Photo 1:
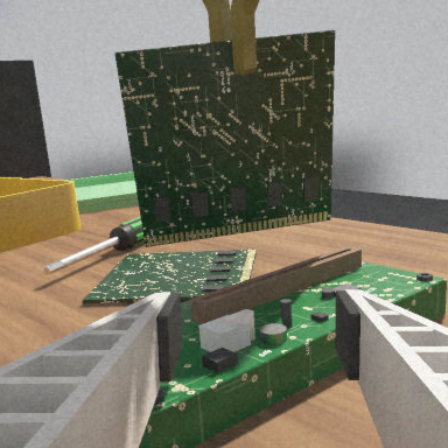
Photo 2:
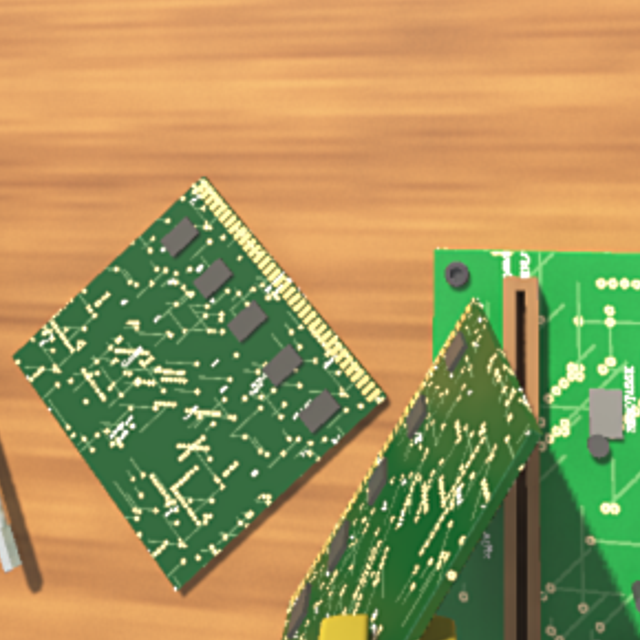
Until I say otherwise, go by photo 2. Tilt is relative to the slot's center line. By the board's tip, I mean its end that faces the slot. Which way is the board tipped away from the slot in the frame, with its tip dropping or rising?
rising

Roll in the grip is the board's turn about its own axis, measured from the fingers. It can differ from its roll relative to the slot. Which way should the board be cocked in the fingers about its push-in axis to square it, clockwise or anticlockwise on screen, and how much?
anticlockwise, 31°

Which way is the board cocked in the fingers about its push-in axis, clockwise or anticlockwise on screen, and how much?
clockwise, 31°

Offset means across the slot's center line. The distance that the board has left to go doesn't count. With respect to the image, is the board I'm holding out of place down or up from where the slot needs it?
up

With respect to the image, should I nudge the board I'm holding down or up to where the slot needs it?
down

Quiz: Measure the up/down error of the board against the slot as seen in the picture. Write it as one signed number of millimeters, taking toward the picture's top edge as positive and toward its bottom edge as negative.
+4.6 mm

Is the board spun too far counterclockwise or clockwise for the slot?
Clockwise

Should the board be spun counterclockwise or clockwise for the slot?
Counterclockwise

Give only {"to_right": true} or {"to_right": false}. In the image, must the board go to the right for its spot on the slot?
{"to_right": true}

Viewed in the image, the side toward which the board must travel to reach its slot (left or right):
Right

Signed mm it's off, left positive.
27.2 mm

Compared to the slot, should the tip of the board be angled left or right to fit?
Right.

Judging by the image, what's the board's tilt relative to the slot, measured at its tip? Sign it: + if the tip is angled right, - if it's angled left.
-10°
